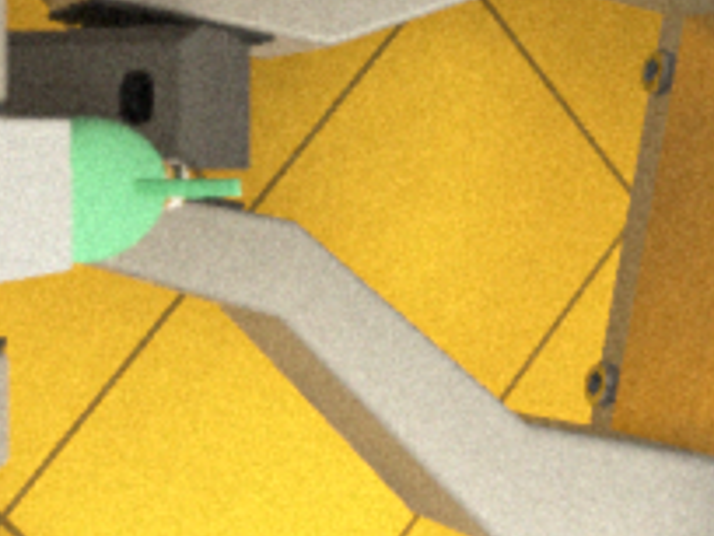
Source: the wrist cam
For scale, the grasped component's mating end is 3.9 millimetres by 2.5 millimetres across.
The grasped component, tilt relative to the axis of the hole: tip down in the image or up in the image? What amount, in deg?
1.4° up
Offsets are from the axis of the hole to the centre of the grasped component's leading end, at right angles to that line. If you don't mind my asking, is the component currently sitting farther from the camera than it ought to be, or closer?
closer
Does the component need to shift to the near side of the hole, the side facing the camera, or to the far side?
far
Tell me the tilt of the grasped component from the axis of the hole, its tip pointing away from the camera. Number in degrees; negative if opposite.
-2.1
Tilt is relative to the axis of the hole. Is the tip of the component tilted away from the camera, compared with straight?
No
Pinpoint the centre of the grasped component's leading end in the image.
(172, 183)
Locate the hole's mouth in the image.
(136, 97)
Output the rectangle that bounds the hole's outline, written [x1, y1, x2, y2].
[118, 70, 154, 124]
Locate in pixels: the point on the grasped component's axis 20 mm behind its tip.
(77, 190)
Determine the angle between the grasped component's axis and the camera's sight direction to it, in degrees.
19.8
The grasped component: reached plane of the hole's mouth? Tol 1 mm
yes
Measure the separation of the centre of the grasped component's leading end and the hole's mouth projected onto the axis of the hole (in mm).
0
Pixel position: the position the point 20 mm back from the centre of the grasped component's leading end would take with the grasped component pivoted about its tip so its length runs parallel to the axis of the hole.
(87, 184)
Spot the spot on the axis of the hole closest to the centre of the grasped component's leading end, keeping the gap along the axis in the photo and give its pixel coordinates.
(135, 97)
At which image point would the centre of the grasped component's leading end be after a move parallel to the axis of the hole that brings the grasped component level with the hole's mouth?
(173, 183)
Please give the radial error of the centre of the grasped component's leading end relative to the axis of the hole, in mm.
8
